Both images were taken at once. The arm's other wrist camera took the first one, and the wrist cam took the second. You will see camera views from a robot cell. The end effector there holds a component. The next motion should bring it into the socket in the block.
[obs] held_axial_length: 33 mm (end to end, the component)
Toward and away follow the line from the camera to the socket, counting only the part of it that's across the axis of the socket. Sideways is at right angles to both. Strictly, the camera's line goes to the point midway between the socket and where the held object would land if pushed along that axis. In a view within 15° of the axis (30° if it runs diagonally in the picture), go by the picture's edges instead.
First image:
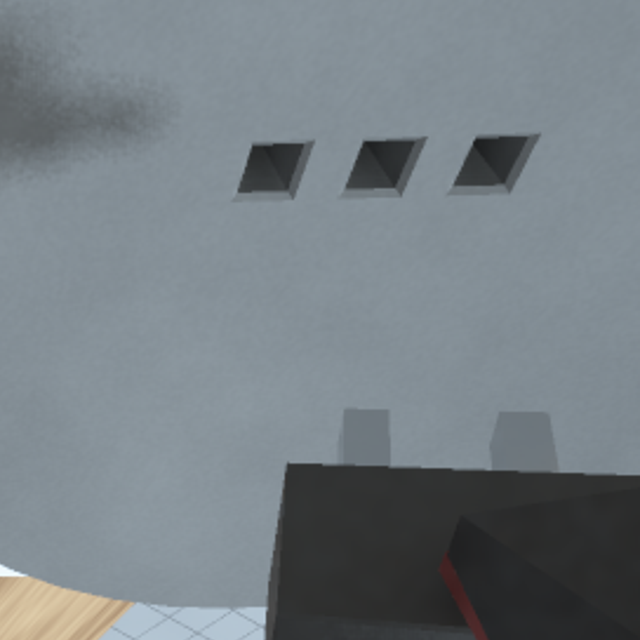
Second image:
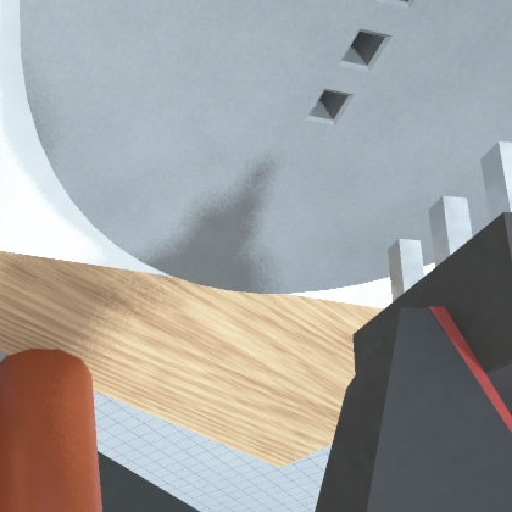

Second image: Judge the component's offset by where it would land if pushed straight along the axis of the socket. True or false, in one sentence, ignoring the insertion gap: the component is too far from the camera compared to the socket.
True, it is too far from the camera.

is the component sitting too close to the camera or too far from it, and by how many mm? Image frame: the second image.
too far from the camera, 1.4 mm

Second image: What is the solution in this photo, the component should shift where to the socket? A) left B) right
B

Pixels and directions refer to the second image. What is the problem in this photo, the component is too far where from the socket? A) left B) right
A

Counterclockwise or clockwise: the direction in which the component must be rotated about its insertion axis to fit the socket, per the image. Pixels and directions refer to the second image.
clockwise

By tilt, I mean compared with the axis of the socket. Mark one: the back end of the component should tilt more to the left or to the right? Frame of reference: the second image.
right

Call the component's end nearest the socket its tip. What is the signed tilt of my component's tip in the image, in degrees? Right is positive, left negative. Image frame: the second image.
18°

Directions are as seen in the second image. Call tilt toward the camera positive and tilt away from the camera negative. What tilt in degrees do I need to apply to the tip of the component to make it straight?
-7°
